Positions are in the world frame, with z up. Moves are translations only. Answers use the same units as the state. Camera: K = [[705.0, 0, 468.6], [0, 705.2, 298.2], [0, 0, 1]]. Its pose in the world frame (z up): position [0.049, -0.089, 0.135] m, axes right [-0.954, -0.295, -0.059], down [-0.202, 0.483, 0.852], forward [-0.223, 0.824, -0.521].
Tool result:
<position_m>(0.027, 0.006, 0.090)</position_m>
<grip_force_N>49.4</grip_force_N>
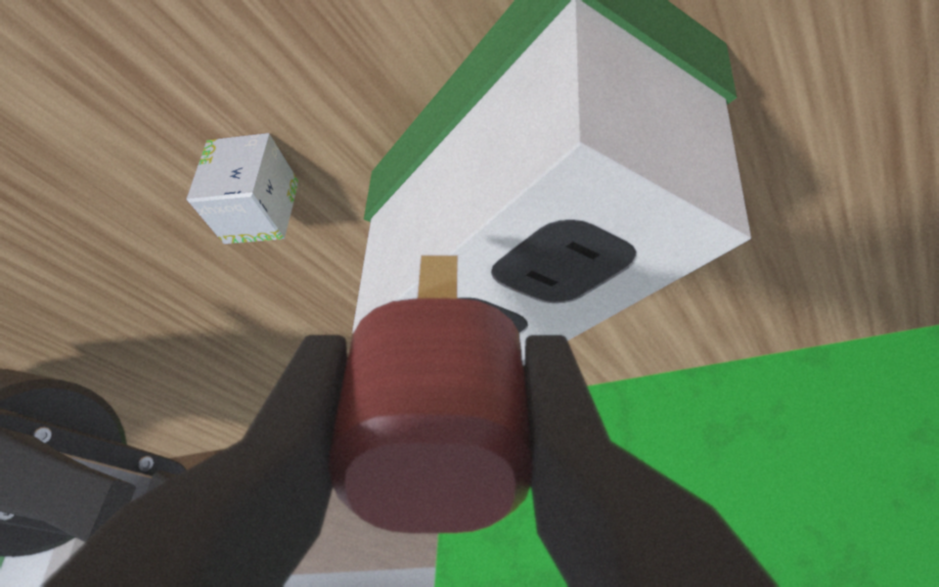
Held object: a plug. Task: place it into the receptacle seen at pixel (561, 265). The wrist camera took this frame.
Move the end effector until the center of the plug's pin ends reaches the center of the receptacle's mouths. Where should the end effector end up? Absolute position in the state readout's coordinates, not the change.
(0.001, 0.012, 0.075)
